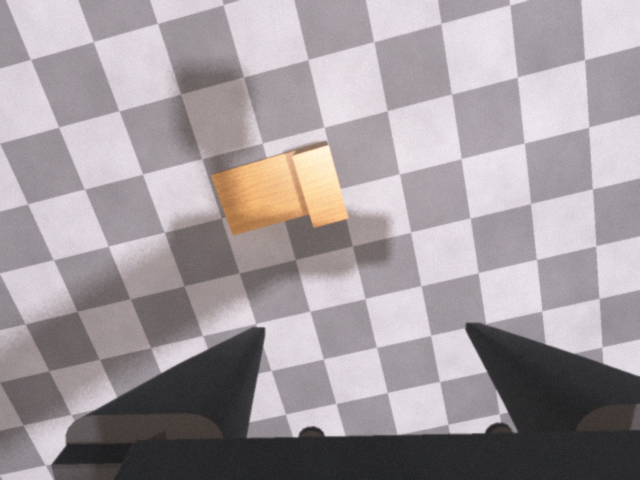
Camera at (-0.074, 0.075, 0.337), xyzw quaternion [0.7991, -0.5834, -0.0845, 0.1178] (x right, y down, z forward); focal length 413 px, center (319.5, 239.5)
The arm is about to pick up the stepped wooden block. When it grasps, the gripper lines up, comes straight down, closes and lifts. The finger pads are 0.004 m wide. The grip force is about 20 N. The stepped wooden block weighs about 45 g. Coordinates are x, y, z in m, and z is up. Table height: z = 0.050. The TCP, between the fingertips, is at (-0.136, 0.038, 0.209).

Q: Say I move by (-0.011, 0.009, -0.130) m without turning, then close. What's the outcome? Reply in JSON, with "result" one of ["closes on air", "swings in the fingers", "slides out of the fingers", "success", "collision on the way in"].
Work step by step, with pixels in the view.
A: Open fingertips: (272, 241) and (377, 239)
Their height above the table: 0.028 m
Way in: clear.
Between the pads: nothing. They close 0.013 m to the side of it.
Answer: {"result": "closes on air"}

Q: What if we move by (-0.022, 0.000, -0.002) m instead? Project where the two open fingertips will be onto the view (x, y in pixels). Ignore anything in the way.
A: (249, 381) and (439, 377)

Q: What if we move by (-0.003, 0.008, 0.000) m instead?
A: (241, 331) and (441, 327)

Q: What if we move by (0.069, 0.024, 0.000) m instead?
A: (248, 108) and (483, 103)

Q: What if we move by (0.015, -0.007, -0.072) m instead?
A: (304, 237) and (441, 234)
